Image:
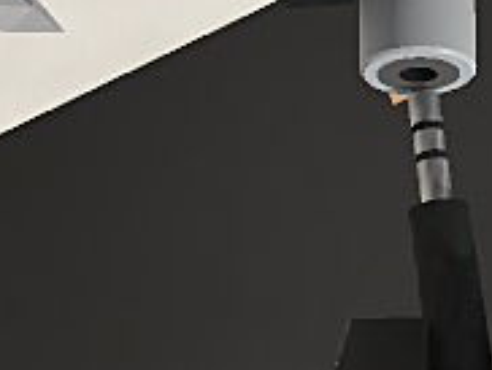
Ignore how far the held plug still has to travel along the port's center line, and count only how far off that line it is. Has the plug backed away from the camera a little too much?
Yes

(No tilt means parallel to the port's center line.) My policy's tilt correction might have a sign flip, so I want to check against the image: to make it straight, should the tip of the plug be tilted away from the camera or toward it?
The tip should be tilted toward the camera.

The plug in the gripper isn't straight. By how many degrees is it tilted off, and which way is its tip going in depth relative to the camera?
3°, tip away from the camera

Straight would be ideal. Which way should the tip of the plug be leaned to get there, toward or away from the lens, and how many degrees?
Toward the lens, 3°

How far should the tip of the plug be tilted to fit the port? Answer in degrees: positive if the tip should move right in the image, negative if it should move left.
+7°
